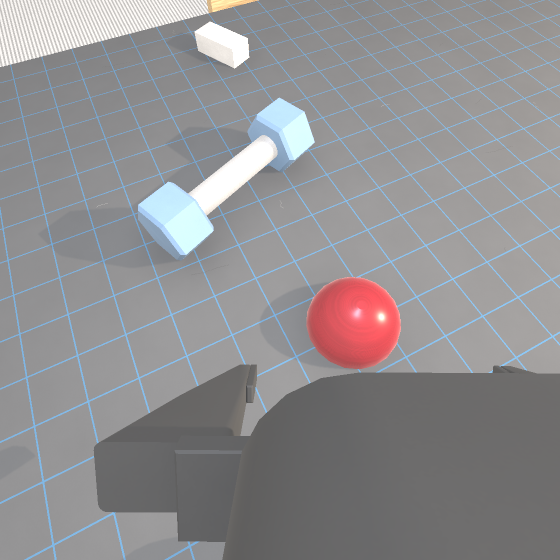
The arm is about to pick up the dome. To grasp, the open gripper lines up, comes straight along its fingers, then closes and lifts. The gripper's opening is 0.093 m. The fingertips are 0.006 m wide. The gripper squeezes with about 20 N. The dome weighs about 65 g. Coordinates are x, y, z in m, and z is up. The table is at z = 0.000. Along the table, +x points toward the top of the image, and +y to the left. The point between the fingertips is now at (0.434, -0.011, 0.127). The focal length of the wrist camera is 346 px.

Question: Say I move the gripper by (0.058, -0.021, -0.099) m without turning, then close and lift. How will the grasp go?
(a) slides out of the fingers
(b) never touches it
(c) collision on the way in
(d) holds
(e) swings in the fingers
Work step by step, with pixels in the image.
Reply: Open fingertips: (296, 319) and (424, 320)
Their height above the table: 0.028 m
Way in: clear.
The fingers overlap it by 0.009 m from their tips.
They meet a corner or a slope.
That's too steep for friction to hold.
Answer: a
